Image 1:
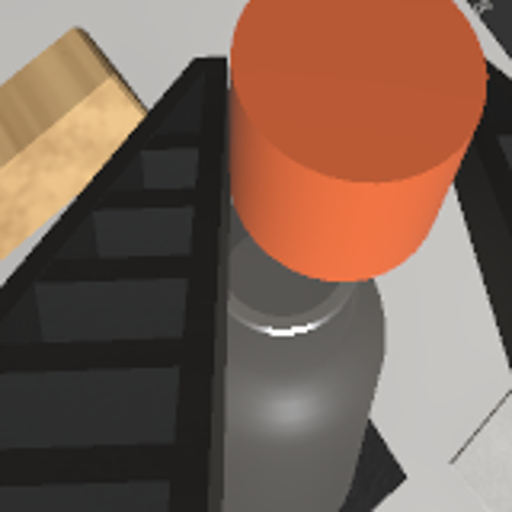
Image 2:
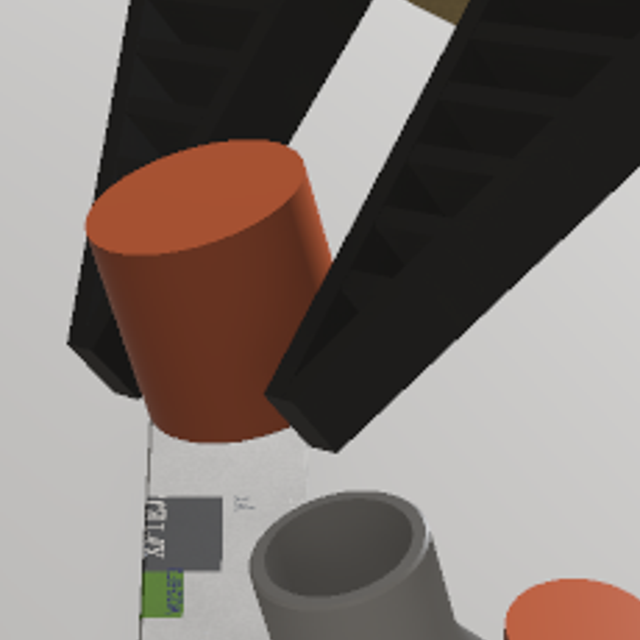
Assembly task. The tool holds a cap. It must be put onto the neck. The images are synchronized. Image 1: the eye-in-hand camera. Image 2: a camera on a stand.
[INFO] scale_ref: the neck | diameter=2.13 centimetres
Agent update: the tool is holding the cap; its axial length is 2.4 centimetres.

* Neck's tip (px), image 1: (281, 245)
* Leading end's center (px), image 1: (334, 169)
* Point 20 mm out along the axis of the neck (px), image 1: (282, 173)
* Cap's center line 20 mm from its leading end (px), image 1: (353, 79)
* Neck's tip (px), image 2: (337, 546)
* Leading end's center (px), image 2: (254, 382)
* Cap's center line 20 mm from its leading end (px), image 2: (204, 227)
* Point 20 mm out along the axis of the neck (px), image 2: (295, 406)
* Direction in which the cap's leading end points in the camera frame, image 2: [0.28, 0.84, 0.47]
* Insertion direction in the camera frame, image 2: [0.26, 0.82, 0.52]
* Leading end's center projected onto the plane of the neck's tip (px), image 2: (300, 532)
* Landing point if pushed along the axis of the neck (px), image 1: (326, 248)
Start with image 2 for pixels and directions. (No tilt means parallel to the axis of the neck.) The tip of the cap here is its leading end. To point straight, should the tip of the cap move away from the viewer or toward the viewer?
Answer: away
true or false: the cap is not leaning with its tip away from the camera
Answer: true
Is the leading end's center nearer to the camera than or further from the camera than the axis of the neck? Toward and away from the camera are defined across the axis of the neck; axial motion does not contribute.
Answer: Further
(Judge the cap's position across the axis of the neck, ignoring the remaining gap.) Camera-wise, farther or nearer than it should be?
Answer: Farther
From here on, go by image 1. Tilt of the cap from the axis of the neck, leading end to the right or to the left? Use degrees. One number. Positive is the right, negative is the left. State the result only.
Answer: -3
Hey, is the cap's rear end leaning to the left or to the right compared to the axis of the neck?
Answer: Right
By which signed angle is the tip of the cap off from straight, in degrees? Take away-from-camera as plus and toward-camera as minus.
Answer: +2°
